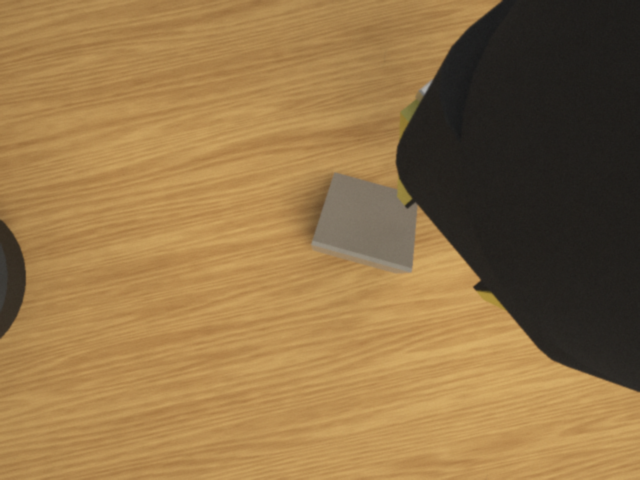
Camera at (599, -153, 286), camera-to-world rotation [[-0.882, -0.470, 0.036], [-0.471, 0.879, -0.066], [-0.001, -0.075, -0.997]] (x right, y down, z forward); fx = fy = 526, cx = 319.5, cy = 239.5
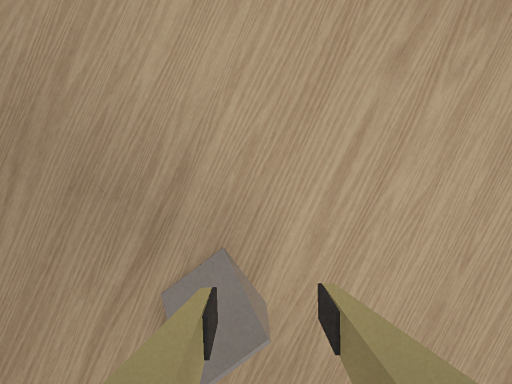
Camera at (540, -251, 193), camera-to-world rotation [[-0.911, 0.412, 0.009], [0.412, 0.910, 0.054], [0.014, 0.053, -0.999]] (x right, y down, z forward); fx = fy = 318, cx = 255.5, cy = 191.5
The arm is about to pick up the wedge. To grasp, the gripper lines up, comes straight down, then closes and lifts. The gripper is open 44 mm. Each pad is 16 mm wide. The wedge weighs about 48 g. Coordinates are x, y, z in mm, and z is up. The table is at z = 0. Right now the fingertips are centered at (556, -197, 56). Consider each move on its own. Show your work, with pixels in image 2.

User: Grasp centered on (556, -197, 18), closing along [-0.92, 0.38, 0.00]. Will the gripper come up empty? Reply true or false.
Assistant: Open fingertips: (224, 276) and (303, 274)
Their height above the table: 18 mm
Way in: a finger hits the wedge at (223, 292).
Answer: true

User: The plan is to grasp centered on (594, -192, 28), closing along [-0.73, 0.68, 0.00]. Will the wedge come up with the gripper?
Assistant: Open fingertips: (163, 305) and (242, 330)
Their height above the table: 28 mm
Way in: a finger hits the wedge at (238, 361).
Answer: No

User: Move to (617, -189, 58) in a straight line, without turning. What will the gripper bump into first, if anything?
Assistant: Path of the gripper's tip: (267, 302) to (149, 376)
Height above the table: 56 mm to 58 mm
Nothing is in the way.
Answer: Nothing

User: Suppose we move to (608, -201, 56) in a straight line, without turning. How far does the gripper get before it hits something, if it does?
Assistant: Path of the gripper's tip: (267, 302) to (155, 341)
Height above the table: 56 mm to 56 mm
Nothing is in the way.
Answer: All the way
